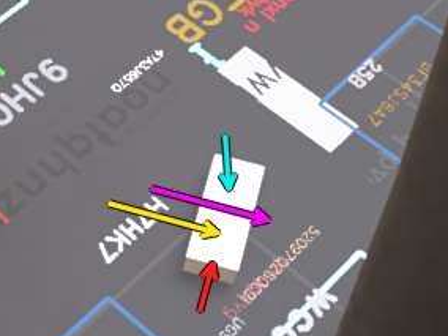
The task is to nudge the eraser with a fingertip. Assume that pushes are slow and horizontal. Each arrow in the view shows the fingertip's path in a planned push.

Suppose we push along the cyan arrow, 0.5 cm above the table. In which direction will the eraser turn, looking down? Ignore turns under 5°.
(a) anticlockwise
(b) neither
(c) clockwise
b
